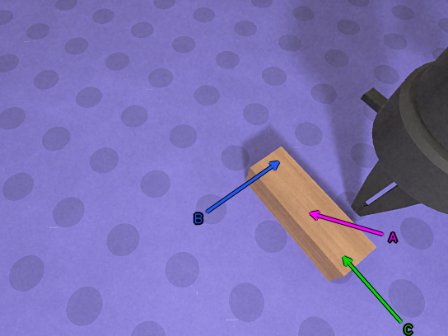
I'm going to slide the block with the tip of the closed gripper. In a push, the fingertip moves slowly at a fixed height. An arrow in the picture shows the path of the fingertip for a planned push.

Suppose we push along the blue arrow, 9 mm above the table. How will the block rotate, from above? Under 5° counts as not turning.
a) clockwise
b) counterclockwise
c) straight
a
